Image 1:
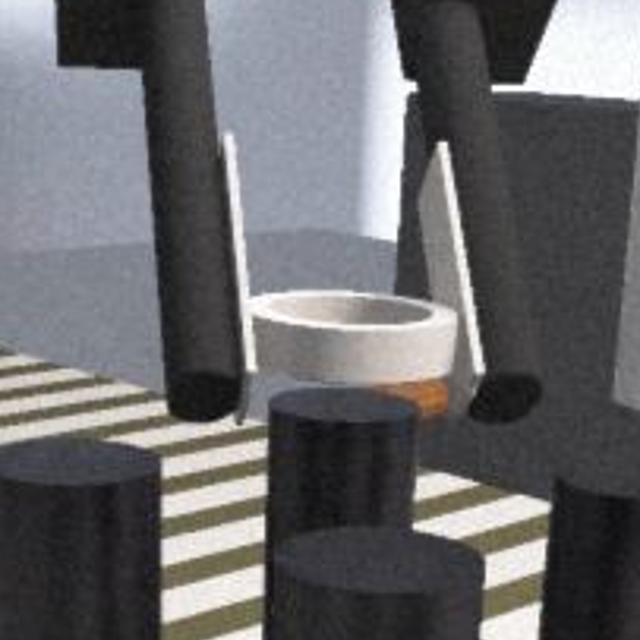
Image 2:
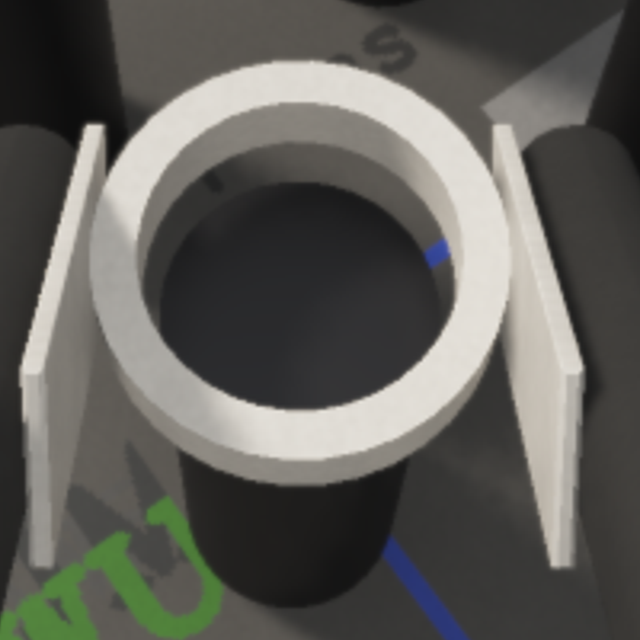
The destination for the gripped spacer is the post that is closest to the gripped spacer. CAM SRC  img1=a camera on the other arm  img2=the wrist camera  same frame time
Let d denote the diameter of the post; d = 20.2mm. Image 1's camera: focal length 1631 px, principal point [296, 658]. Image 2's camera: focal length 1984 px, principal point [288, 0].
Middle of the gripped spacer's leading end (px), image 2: [299, 285]
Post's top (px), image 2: [299, 311]

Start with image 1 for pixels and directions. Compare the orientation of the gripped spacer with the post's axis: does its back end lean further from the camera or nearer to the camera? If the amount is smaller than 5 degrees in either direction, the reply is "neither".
neither
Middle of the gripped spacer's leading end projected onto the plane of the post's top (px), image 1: [345, 403]
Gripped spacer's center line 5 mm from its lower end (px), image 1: [349, 323]
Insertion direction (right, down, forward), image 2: [-0.01, 0.47, 0.89]

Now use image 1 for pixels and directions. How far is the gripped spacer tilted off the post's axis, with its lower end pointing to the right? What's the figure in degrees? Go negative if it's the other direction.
-1
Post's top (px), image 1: [344, 403]
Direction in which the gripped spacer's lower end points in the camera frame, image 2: [0.00, 0.47, 0.88]
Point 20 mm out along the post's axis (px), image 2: [305, 208]

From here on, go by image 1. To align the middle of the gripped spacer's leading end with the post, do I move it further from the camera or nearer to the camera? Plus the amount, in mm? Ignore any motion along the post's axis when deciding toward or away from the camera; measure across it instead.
0.0 mm
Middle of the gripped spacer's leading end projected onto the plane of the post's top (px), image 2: [298, 311]
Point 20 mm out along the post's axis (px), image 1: [351, 249]
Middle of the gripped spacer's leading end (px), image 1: [347, 361]
